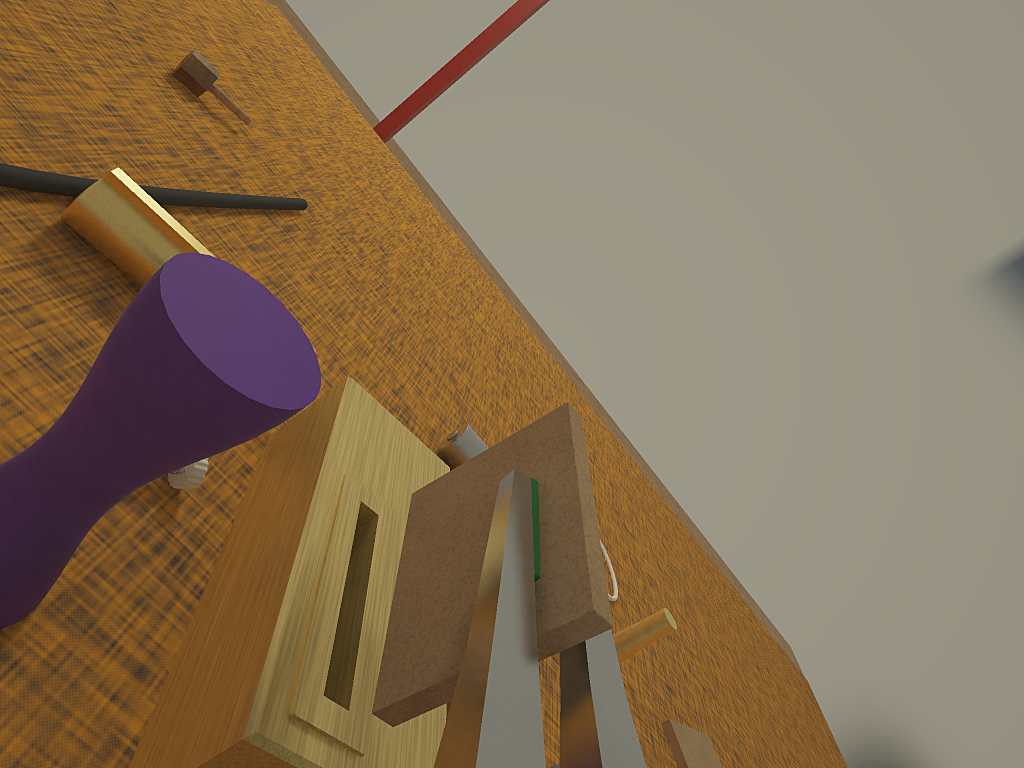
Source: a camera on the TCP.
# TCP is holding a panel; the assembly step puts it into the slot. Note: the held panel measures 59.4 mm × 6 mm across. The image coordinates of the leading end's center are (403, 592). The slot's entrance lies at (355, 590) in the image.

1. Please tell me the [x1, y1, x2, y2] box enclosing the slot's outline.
[323, 500, 378, 711]
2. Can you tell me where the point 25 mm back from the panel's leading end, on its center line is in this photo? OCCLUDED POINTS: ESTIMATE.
(490, 546)
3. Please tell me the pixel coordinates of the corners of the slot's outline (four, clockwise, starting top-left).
(360, 500), (378, 515), (349, 711), (323, 695)
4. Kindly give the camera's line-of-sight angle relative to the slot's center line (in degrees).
54.6
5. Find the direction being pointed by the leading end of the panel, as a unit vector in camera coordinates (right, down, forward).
[-0.81, 0.50, 0.30]
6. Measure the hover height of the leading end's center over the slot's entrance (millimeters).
16.9
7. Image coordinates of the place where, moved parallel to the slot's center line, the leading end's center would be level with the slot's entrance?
(349, 627)
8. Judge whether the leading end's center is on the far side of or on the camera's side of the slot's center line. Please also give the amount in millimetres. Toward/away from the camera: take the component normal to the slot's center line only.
9.0 mm to the camera's side
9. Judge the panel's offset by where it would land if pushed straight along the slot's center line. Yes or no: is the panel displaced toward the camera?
Yes
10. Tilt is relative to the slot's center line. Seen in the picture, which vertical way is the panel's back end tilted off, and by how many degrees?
Down, 4.0°
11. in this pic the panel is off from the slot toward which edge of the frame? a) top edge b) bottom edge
b
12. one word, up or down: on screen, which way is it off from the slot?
down
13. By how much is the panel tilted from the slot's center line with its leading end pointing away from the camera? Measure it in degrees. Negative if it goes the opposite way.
3.5
